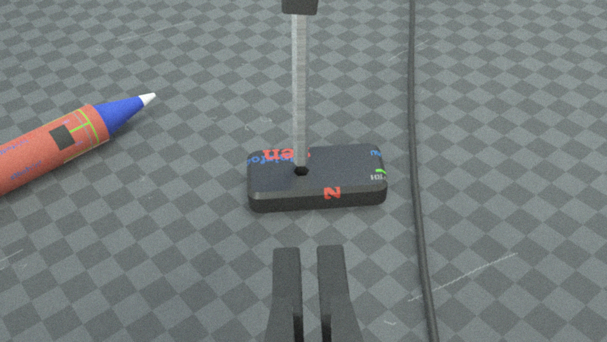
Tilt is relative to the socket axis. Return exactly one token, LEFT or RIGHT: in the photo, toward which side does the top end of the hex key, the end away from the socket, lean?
RIGHT
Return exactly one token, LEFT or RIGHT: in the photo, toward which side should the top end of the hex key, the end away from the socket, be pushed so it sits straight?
LEFT
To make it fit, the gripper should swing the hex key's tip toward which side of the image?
Right
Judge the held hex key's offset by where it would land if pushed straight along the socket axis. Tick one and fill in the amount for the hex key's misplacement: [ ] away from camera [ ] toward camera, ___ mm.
Away from camera, 2.3 mm
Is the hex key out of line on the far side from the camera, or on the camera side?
On the far side from the camera, 2.3 mm.
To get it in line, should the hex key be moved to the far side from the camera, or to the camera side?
To the camera side, 2.3 mm.
